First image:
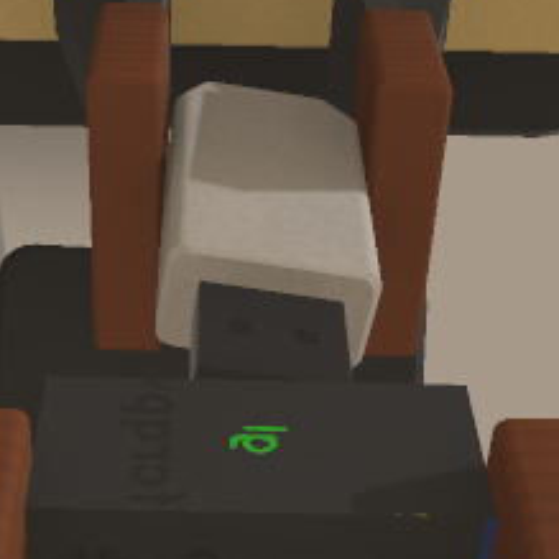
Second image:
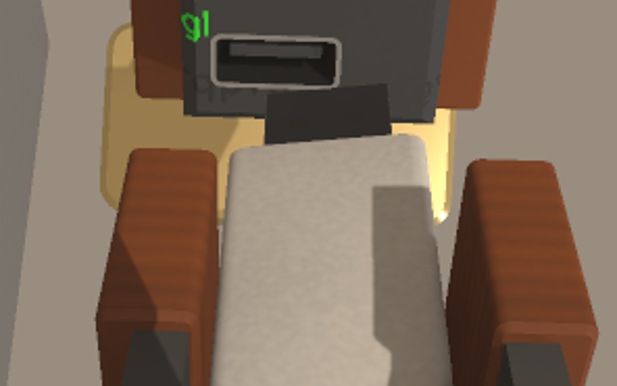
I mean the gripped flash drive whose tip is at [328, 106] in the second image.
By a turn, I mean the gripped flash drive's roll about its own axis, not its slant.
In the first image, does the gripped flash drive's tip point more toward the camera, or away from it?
Toward

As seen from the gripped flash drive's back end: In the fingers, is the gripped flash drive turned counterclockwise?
Yes
